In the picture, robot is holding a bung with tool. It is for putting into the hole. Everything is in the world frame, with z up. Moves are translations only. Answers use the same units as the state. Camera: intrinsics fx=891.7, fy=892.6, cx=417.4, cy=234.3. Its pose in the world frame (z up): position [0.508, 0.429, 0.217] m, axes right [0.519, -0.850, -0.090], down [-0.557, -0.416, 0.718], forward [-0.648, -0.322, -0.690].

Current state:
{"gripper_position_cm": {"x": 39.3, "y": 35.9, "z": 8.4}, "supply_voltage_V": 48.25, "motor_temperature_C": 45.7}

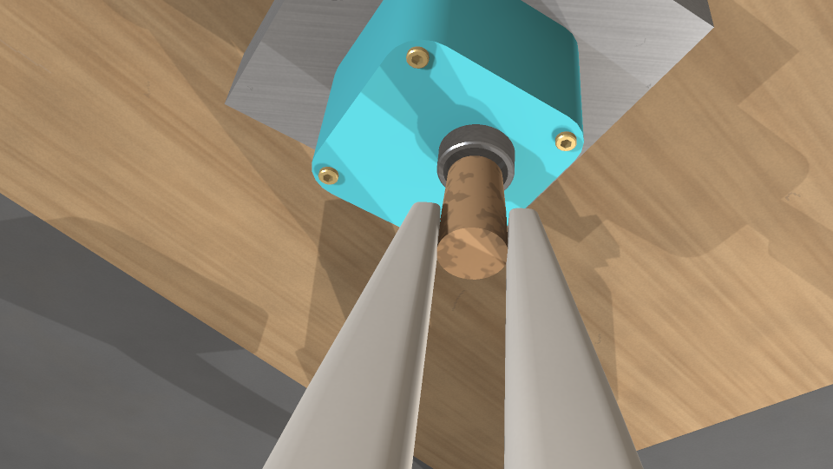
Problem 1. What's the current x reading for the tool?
39.3
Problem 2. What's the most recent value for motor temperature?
45.7 C
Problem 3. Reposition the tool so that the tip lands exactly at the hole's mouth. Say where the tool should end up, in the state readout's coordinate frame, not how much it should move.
{"x": 39.3, "y": 35.9, "z": 8.2}
